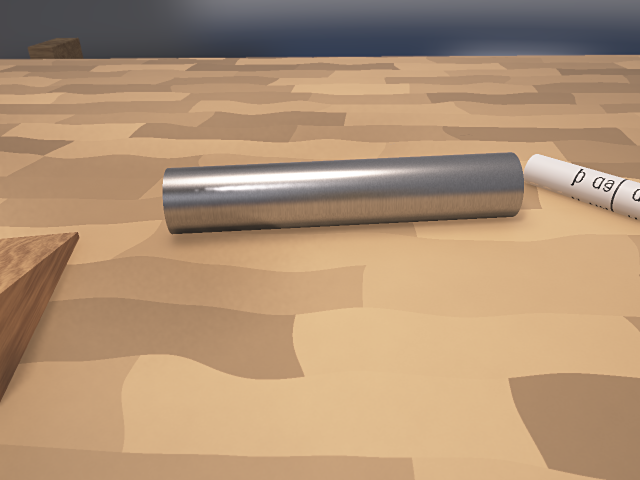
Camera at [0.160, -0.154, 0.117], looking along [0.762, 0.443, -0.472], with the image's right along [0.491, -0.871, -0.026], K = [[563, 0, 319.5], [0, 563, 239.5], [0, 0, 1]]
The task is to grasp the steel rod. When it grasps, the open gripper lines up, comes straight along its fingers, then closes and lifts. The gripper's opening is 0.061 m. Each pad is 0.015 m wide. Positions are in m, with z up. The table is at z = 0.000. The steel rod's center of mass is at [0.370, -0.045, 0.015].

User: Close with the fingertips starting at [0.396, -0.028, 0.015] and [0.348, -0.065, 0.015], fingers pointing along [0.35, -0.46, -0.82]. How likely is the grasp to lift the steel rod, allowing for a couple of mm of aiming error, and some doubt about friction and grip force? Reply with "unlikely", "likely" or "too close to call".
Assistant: likely
